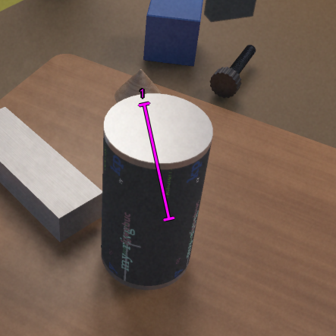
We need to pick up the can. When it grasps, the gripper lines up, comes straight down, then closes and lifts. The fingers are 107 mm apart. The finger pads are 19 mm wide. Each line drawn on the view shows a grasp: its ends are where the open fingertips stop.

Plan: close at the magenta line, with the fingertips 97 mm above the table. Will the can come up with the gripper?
Yes
